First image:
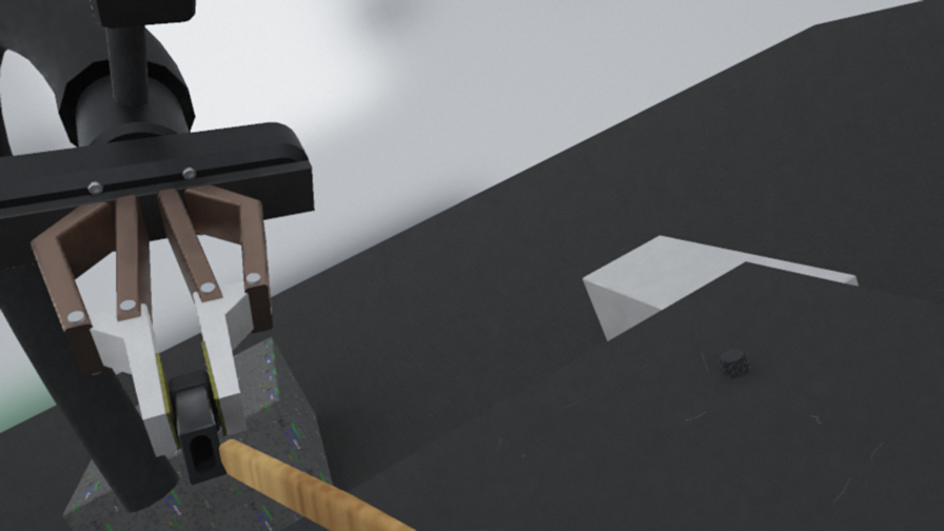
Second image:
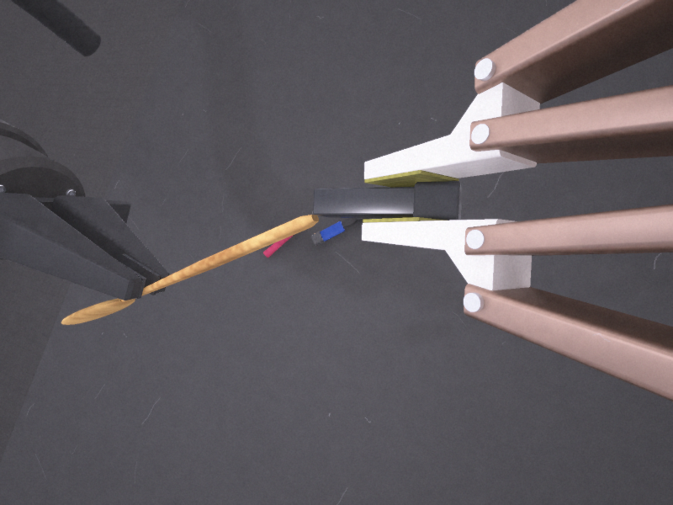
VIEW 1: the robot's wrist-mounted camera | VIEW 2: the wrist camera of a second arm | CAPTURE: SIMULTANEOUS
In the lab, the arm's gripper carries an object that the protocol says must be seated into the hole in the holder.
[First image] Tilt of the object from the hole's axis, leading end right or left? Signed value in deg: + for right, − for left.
-22
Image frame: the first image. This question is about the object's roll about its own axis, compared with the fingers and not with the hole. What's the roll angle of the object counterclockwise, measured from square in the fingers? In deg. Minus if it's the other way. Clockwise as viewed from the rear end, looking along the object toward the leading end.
2
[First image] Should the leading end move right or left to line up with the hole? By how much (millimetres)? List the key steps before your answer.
Leading end at (225, 453), hole at (203, 454)
Gap along the axis ≈ 2.6 mm
Pushed straight in, it lands at (224, 450)
Its miss has a component of 21.8 px right
Scale that way ≈ 4.05 px/mm
Offset = 21.8 / 4.05 = 5.4 mm
Answer: left, 5.4 mm
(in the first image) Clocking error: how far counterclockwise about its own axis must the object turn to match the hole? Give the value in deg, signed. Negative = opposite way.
2
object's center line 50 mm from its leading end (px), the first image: (335, 510)
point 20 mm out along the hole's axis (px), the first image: (208, 486)
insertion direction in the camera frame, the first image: [-0.42, -0.13, 0.90]
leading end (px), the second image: (315, 218)
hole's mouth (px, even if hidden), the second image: (321, 203)
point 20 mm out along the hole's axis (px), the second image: (275, 203)
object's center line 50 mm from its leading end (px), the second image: (217, 260)
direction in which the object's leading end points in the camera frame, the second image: [0.87, -0.33, -0.36]
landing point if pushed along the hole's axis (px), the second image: (321, 218)
